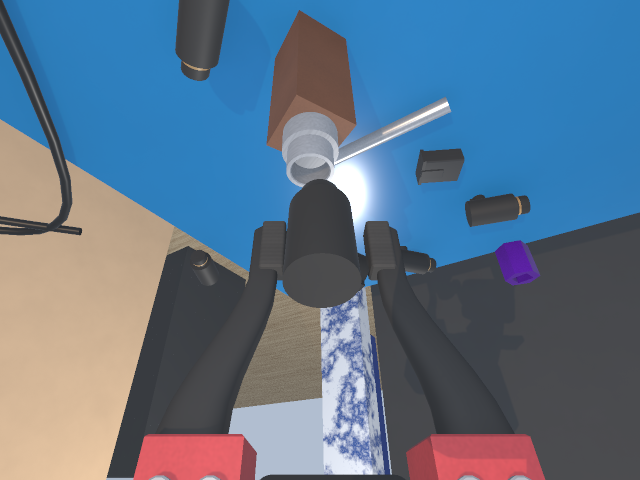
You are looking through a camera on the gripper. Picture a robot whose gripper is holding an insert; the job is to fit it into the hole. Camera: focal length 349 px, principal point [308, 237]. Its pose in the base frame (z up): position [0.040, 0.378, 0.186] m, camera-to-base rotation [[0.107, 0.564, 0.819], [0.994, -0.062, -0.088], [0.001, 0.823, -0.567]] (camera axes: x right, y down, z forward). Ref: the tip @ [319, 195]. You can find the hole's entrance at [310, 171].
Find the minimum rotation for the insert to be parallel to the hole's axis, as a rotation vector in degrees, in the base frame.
[1, 16, 0]
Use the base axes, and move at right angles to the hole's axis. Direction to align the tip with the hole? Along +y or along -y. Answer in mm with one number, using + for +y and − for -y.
-3.2
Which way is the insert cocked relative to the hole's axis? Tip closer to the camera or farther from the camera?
farther
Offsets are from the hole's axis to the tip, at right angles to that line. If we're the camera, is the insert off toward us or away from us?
toward us
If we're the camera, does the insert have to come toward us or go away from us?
away from us
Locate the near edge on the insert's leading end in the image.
[319, 178]
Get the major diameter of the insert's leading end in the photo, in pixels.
38 px
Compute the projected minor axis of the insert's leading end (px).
32 px
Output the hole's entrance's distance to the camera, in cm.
12.7 cm
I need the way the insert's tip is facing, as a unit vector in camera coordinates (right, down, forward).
[0.01, -0.63, 0.77]
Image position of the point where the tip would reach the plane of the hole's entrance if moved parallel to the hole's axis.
[318, 168]
